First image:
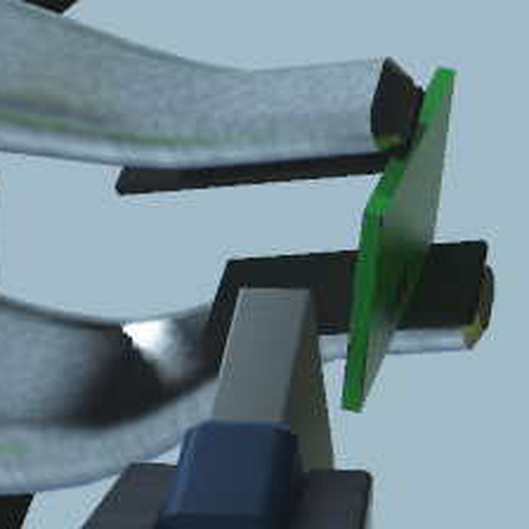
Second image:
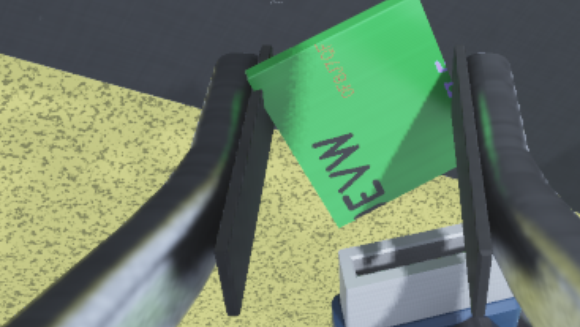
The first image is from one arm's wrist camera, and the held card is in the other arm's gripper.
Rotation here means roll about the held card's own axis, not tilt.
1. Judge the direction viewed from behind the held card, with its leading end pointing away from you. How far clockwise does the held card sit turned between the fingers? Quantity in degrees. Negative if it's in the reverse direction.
-19.2
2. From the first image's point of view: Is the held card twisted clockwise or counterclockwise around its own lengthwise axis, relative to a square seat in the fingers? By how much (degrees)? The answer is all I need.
19.2° clockwise
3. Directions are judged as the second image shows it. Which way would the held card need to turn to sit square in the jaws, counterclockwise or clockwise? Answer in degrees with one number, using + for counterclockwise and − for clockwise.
-19.2
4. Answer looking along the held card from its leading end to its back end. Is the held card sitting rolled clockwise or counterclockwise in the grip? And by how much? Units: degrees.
19.2° clockwise
